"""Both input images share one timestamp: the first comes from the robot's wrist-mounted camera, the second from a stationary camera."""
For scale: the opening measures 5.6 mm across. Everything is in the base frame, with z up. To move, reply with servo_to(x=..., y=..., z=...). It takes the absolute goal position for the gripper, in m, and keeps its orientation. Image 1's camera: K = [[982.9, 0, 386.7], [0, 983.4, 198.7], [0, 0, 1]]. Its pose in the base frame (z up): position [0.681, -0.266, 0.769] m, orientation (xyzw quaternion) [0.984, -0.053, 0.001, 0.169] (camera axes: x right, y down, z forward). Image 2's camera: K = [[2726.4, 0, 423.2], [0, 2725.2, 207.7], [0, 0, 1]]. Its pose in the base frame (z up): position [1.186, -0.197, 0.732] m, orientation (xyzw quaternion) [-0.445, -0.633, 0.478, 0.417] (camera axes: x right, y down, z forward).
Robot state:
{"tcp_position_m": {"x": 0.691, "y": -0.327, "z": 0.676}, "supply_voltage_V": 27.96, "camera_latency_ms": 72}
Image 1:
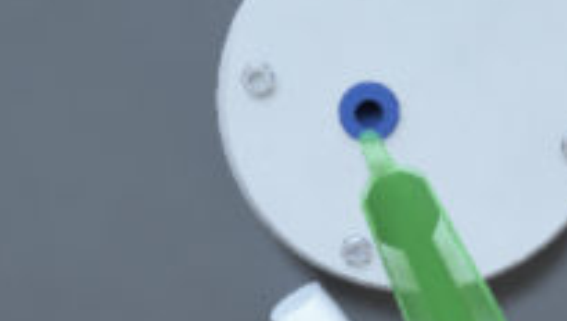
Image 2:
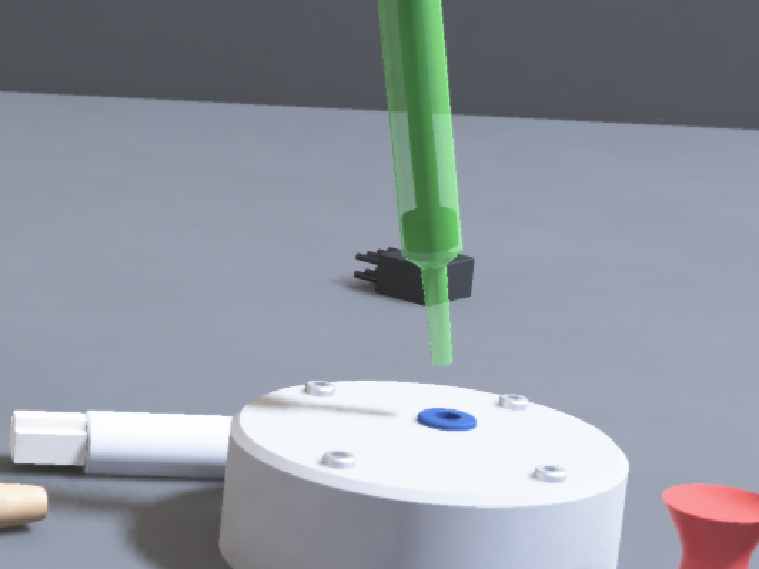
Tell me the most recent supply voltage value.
27.96 V
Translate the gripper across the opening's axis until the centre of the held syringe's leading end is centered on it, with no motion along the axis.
servo_to(x=0.691, y=-0.325, z=0.676)
